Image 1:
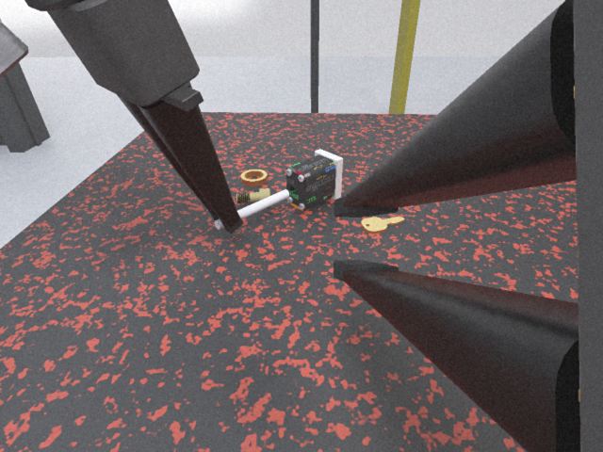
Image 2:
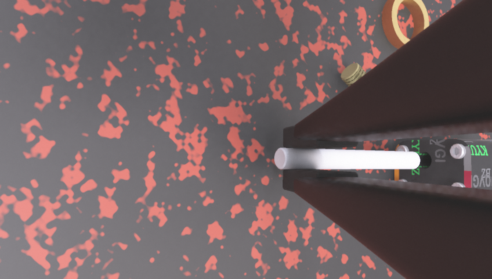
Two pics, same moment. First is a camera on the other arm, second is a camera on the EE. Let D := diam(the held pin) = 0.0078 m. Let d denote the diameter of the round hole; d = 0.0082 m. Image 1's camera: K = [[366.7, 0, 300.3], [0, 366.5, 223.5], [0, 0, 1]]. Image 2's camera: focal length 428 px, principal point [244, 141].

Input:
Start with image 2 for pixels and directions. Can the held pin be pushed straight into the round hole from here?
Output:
Yes. It's lined up and straight, so push it straight in.
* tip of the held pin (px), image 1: [287, 193]
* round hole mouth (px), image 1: [293, 190]
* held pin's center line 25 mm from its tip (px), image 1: [265, 203]
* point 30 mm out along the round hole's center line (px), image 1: [267, 202]
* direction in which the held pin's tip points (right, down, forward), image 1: [0.74, -0.39, 0.55]
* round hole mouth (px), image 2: [423, 160]
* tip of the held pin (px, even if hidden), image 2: [413, 160]
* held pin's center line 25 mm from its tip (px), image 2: [374, 159]
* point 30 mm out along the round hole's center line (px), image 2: [378, 159]
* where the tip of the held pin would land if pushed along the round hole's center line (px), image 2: [423, 160]
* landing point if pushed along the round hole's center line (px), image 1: [293, 190]
